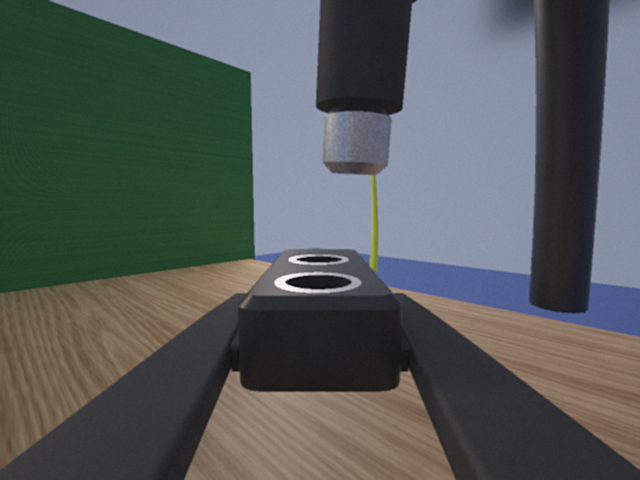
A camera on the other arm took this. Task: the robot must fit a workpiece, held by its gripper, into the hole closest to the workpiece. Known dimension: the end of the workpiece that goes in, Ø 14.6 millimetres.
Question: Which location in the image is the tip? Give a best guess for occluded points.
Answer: (354, 174)

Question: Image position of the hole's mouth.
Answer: (318, 281)

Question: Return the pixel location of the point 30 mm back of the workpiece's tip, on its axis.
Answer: (363, 27)

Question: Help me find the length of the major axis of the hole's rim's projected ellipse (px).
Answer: 68 px

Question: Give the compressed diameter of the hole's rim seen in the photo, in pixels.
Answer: 16 px

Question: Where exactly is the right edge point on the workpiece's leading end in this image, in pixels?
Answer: (376, 175)

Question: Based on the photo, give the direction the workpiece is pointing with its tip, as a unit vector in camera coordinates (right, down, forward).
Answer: [-0.05, 0.98, 0.18]

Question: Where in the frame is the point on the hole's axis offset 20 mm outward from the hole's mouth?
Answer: (318, 190)

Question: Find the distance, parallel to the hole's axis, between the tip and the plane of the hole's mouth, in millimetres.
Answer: 24 mm

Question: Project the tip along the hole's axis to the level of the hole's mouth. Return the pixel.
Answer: (353, 278)

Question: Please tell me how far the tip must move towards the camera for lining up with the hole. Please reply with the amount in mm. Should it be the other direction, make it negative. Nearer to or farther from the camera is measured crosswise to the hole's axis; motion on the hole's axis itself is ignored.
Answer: 4

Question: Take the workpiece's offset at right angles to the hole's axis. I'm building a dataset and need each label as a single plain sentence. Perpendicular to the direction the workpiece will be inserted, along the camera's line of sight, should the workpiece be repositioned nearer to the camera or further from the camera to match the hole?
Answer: It should be repositioned nearer to the camera.

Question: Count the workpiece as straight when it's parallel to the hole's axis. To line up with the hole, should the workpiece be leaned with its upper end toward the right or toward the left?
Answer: Its upper end should be leaned toward the left.

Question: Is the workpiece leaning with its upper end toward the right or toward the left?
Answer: Its upper end is leaning toward the right.

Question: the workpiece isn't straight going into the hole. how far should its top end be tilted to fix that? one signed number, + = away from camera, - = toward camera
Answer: +4°

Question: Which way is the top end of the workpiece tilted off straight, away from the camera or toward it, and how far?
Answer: Toward the camera, 4 degrees
